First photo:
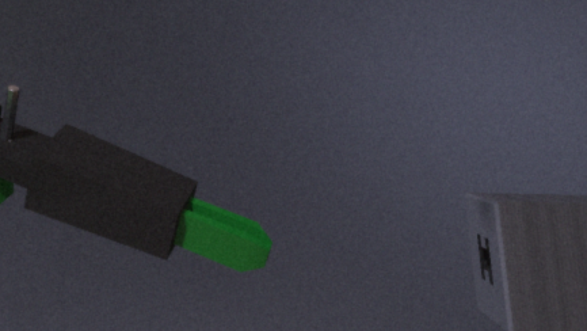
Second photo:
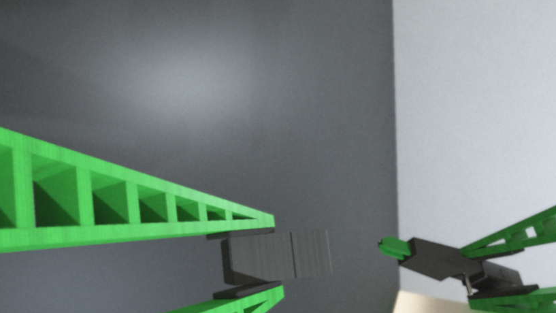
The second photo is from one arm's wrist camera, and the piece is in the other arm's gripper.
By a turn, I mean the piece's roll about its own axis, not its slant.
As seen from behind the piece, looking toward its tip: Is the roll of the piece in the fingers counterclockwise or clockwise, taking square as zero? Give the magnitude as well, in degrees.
17 degrees clockwise
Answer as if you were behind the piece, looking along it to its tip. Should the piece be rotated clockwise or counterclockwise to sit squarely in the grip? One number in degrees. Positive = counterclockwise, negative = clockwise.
17
